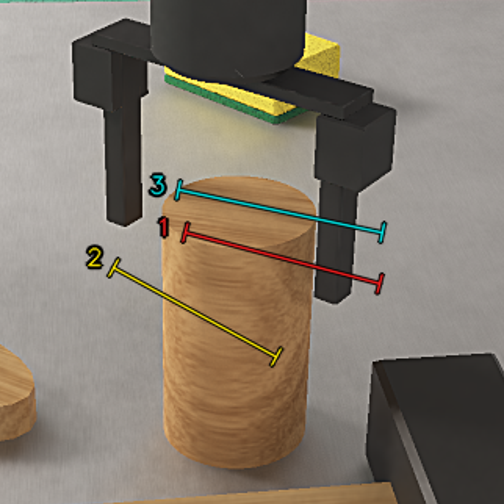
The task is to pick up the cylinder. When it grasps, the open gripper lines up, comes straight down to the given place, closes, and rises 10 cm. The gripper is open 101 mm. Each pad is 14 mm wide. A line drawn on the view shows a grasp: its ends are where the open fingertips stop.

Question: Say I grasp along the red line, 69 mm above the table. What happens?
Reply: The fingers miss it, and close on air.
